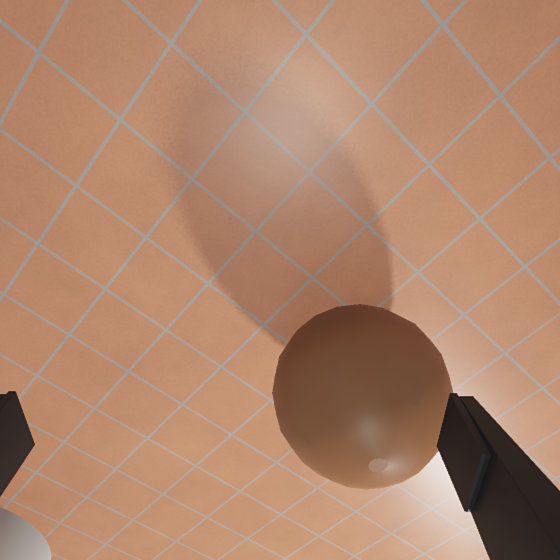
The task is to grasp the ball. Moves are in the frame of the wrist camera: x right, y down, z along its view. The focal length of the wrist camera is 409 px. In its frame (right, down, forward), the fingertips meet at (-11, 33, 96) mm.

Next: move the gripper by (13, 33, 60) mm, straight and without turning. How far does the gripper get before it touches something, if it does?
About 21 mm

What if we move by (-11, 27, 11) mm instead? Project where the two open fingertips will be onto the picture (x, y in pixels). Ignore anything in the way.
(11, 505) and (386, 507)

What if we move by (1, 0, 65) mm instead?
(132, 362) and (380, 363)

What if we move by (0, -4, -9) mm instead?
(2, 414) and (457, 416)
